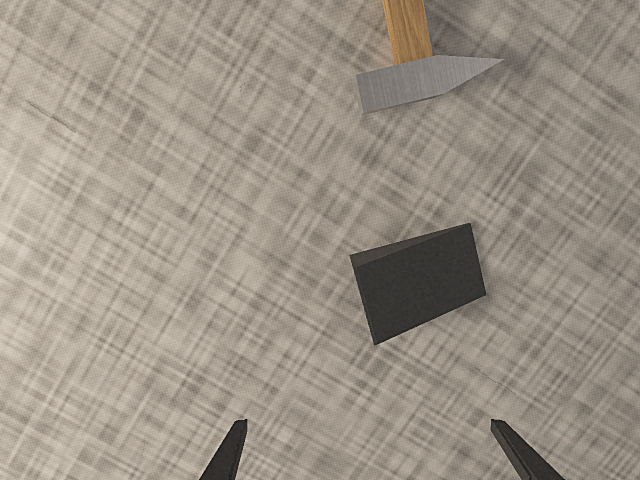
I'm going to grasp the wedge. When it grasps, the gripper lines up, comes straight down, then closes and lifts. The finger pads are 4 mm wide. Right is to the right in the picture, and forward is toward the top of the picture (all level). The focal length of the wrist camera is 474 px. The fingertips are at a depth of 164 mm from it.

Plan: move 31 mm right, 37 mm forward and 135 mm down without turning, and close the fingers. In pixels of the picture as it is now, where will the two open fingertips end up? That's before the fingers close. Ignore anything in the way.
[328, 246] and [465, 246]

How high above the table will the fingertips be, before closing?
19 mm

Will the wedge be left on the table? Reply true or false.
true

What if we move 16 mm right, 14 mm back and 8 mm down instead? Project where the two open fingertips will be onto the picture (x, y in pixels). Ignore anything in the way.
[295, 447] and [524, 447]

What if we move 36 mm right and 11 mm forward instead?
[353, 395] and [598, 395]

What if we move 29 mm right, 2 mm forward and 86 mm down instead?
[326, 328] and [487, 328]

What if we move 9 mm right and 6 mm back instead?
[274, 440] and [516, 440]
